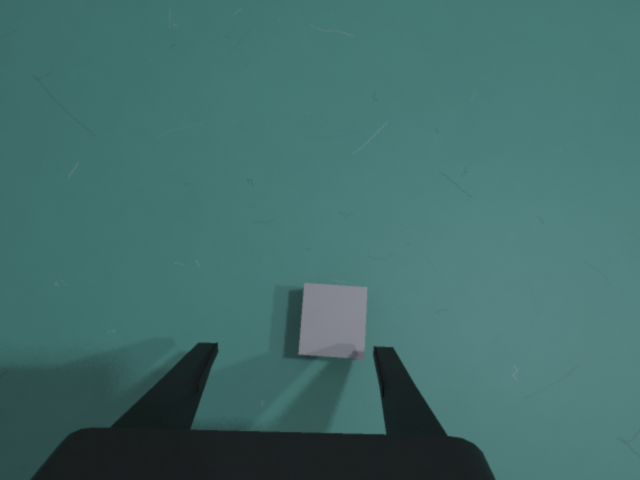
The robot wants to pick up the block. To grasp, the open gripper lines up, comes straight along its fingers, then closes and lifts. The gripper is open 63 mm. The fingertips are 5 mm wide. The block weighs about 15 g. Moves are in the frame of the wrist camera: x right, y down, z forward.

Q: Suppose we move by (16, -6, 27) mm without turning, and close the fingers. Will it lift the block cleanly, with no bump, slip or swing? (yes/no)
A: yes

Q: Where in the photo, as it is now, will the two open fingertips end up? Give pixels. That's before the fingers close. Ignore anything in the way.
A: (265, 321) and (400, 324)

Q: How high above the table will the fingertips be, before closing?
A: 9 mm
